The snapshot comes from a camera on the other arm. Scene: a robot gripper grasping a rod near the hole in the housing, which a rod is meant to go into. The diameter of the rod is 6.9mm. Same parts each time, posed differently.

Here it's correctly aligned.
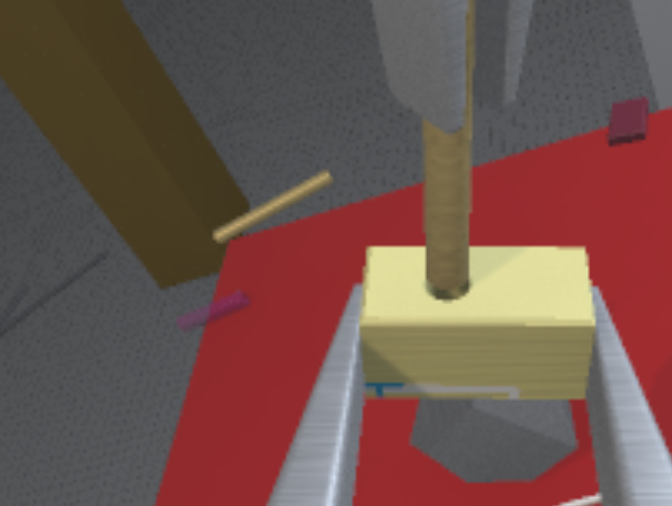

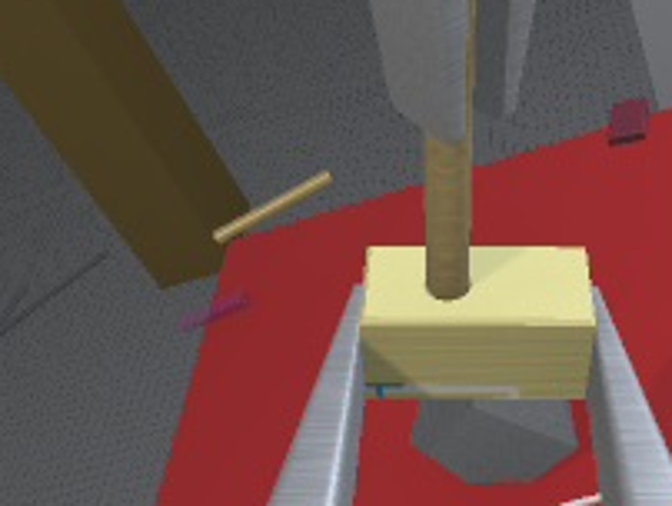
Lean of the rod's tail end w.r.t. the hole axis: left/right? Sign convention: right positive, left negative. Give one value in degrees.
0.0

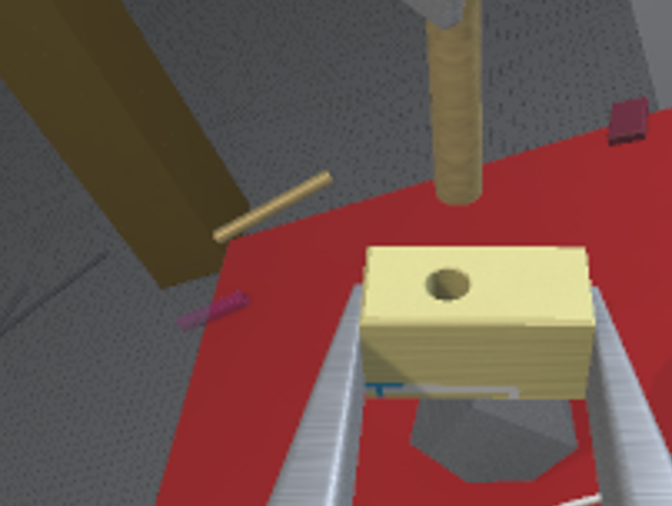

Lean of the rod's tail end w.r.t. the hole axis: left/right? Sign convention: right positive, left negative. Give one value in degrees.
-1.9

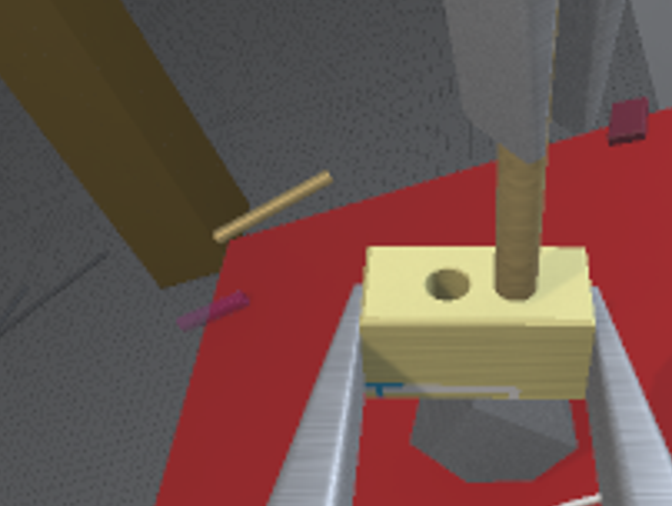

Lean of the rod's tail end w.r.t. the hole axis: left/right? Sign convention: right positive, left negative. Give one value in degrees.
-0.9

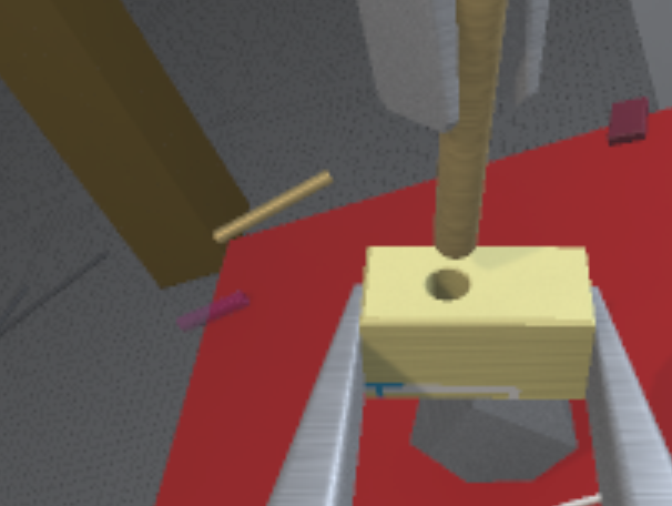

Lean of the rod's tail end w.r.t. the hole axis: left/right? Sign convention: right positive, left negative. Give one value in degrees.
+2.6
